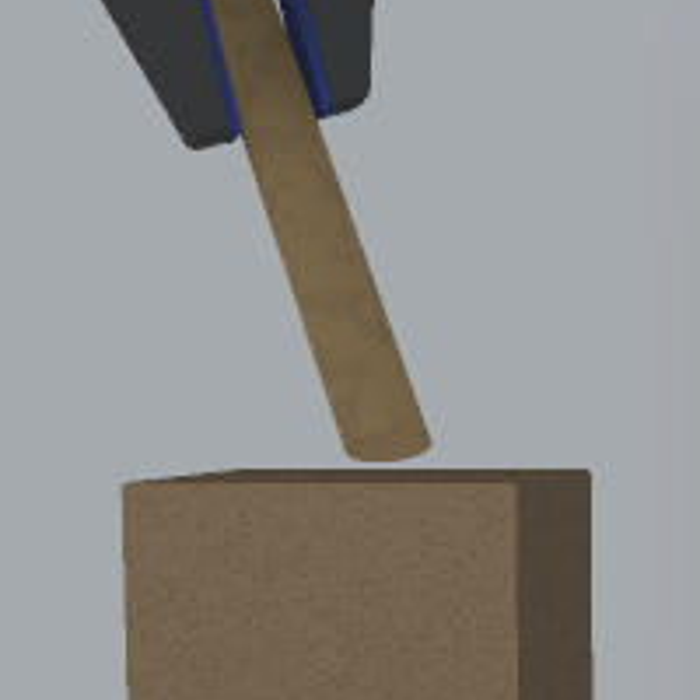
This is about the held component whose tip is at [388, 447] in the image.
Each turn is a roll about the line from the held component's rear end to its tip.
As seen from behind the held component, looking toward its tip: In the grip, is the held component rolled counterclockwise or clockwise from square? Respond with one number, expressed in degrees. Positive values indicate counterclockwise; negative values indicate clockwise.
21
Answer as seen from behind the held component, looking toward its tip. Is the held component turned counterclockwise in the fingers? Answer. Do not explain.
yes
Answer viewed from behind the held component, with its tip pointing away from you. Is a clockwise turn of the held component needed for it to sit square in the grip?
yes
